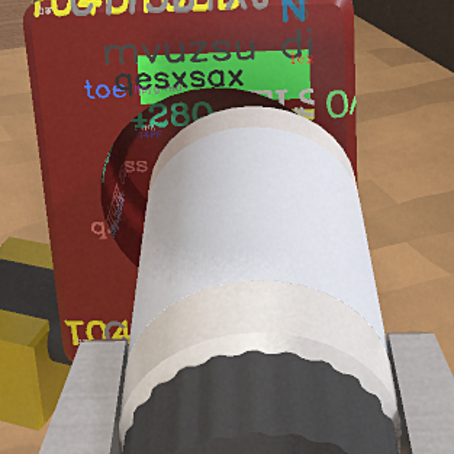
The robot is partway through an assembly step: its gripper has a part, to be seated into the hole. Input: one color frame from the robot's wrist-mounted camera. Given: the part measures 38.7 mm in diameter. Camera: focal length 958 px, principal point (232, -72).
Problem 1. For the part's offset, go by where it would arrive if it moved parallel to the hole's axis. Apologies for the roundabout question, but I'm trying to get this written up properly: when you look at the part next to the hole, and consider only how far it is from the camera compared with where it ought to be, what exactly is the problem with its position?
It's too close to the camera
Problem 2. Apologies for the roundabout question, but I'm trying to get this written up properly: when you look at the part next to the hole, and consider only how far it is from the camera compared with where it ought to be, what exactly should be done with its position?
Move it farther from the camera
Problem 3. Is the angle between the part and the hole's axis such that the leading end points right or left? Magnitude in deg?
left, 2°
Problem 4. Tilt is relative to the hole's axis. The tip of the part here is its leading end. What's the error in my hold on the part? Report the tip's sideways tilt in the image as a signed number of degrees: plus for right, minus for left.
-2°
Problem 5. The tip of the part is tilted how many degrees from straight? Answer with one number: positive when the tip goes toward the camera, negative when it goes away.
+6°
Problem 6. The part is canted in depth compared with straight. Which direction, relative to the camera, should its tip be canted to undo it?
Away from the camera
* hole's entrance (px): (219, 196)
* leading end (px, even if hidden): (252, 187)
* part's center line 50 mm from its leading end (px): (259, 411)
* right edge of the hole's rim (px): (339, 203)
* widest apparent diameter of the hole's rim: 239 px
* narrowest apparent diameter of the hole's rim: 209 px
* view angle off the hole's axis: 32°
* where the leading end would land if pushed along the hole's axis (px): (252, 175)
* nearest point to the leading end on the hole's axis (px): (218, 208)
